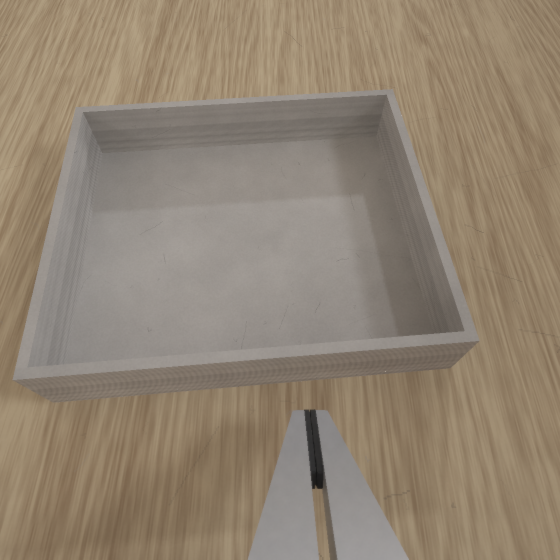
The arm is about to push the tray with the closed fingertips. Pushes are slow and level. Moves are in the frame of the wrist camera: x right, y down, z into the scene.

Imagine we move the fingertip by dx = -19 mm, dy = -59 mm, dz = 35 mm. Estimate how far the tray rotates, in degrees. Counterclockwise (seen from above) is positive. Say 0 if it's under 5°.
0

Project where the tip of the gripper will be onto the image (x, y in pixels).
(257, 246)

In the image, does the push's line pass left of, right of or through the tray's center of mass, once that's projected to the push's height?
Through it

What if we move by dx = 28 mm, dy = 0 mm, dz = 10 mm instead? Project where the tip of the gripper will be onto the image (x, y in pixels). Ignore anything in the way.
(385, 407)
